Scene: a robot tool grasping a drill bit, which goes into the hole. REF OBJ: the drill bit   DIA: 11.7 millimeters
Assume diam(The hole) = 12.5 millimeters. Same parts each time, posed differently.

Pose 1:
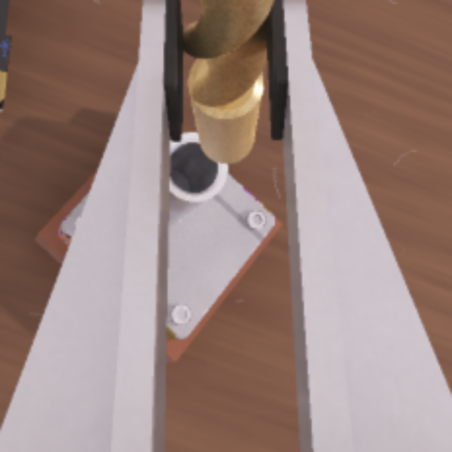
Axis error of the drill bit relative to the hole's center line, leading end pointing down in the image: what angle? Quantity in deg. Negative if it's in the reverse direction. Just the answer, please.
-5
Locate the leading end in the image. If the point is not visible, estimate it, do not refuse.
(226, 136)
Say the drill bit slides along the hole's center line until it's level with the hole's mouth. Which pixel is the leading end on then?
(194, 166)

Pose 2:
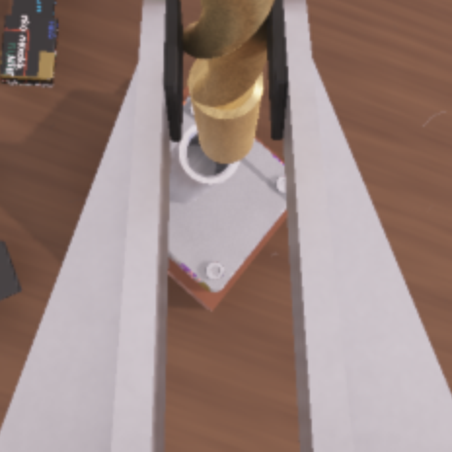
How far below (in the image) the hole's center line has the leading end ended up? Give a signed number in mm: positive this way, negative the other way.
4.0
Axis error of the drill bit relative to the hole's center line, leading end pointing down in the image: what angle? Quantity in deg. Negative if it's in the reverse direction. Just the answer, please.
0
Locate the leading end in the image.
(226, 136)
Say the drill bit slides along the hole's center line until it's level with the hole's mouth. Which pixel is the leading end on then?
(195, 166)

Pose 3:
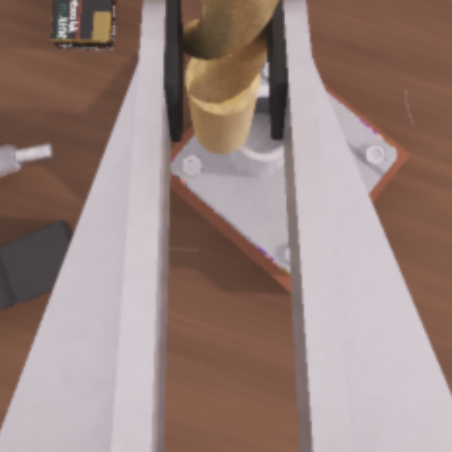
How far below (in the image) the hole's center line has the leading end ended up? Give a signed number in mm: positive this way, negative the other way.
2.2
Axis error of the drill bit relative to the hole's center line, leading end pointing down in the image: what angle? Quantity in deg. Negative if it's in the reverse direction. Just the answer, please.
2
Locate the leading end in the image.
(221, 127)
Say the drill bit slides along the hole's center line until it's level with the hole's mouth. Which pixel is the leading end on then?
(221, 132)

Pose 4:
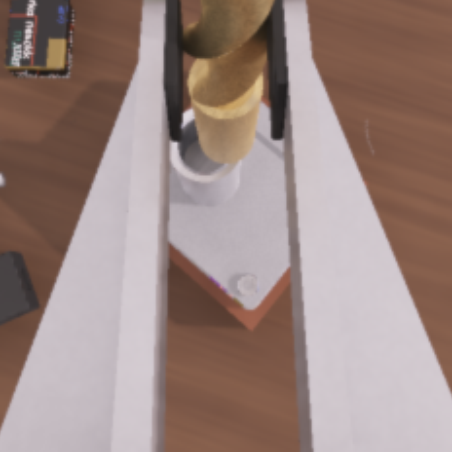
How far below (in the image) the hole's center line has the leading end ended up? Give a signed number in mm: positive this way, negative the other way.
-0.2
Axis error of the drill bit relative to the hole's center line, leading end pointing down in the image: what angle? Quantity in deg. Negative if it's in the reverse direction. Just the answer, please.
0
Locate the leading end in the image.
(226, 136)
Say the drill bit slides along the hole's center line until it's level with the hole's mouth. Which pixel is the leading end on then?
(226, 142)

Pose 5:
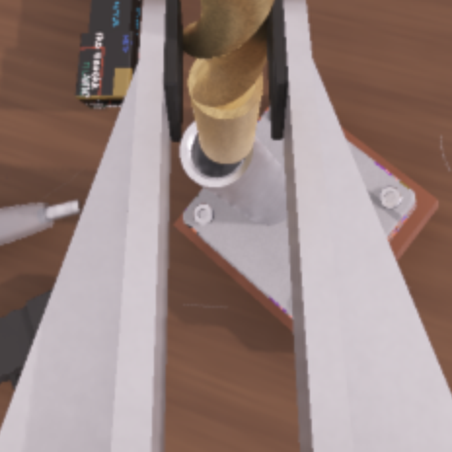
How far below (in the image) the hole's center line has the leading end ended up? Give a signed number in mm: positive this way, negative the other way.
-0.5
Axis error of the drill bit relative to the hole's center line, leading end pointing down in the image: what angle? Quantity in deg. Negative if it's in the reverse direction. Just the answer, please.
-4
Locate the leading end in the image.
(226, 136)
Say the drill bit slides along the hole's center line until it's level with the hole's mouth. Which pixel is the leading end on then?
(235, 145)
